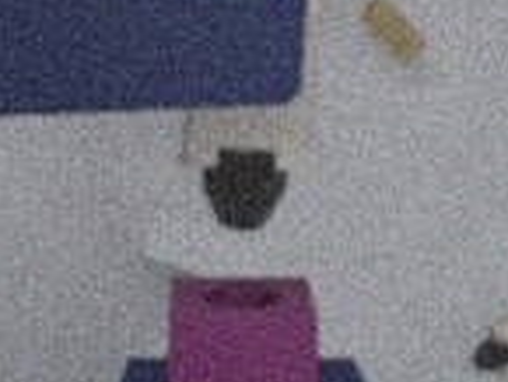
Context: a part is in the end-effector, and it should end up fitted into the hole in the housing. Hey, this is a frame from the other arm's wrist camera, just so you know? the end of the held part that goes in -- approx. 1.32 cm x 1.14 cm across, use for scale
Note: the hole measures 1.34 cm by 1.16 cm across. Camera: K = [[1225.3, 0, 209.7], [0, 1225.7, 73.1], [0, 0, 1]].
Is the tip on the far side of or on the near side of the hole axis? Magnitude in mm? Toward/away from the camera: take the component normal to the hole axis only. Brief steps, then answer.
Tip at [241, 224], hole at [241, 296]
Gap along the axis ≈ 12.1 mm
Pushed straight in, it lands at [241, 300]
Its miss has a component of 3.7 px to the near side
Scale that way ≈ 2.07 px/mm
Offset = 3.7 / 2.07 = 1.8 mm
=> 1.8 mm to the near side
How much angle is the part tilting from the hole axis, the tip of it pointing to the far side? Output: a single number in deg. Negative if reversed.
3
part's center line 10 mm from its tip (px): [245, 160]
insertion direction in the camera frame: [0.00, 0.99, 0.14]
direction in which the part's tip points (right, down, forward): [-0.05, 0.98, 0.20]
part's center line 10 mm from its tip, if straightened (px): [241, 159]
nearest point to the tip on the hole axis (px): [241, 221]
